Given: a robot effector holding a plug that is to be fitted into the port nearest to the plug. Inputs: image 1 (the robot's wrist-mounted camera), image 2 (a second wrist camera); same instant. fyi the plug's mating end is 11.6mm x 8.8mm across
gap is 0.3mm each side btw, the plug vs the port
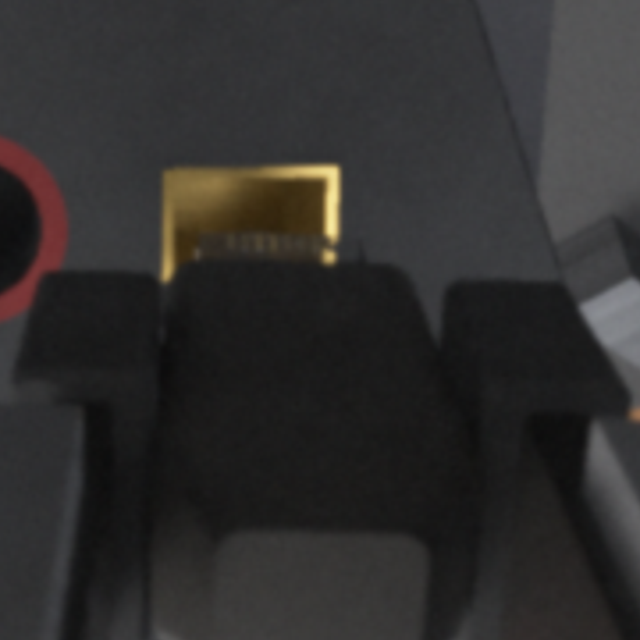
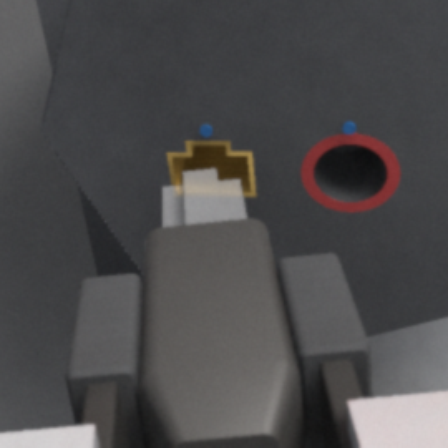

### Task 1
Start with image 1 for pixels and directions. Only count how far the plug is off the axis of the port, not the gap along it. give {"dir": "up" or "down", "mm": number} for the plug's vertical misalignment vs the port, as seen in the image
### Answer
{"dir": "down", "mm": 1.9}

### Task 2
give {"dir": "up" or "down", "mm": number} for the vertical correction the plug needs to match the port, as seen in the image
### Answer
{"dir": "up", "mm": 1.9}

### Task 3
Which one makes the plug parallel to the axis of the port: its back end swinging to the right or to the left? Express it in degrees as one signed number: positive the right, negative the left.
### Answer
10.3

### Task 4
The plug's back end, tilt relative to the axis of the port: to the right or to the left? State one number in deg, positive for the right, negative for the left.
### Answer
-10.3

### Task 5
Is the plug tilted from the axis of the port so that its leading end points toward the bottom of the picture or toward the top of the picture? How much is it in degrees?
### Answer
up, 5.7°

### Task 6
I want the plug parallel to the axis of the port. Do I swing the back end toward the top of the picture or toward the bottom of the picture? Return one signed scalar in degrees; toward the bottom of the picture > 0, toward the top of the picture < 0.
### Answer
-5.7
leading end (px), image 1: (276, 275)
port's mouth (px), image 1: (250, 223)
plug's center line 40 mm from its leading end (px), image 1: (310, 545)
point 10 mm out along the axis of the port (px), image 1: (279, 253)
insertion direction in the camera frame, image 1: [-0.15, -0.31, 0.94]
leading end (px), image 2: (203, 200)
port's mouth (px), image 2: (211, 174)
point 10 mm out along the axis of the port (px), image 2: (204, 214)
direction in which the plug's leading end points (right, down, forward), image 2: [0.00, -0.36, 0.93]
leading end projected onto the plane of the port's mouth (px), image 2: (209, 165)
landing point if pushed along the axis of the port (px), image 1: (250, 247)
